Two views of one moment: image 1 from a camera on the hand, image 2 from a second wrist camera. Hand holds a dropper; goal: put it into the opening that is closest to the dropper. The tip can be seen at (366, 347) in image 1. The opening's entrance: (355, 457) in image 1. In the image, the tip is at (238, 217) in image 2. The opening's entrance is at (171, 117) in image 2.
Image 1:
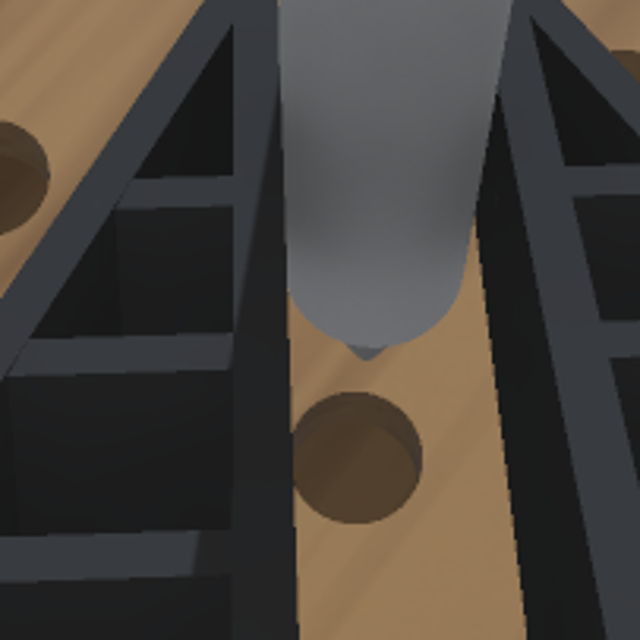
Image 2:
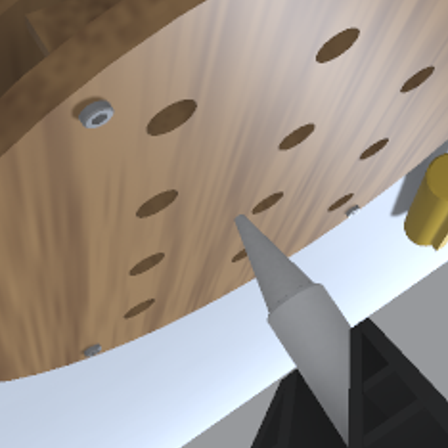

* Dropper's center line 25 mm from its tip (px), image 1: (377, 209)
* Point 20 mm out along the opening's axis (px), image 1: (367, 360)
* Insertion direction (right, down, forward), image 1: [-0.04, 0.52, 0.85]
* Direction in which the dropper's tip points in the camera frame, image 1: [-0.02, 0.49, 0.87]
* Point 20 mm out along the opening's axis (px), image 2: (236, 217)
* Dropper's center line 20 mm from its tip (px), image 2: (306, 319)
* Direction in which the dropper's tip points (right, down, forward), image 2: [-0.55, -0.81, 0.20]
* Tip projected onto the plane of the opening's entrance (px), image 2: (174, 118)
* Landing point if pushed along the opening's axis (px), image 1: (354, 444)
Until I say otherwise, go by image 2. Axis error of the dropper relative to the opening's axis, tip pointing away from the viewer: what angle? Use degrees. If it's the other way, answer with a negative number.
3
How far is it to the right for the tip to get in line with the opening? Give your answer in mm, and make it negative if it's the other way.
0
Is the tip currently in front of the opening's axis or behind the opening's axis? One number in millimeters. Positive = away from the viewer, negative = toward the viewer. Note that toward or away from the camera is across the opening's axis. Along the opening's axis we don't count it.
1
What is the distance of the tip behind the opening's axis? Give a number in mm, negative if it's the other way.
1
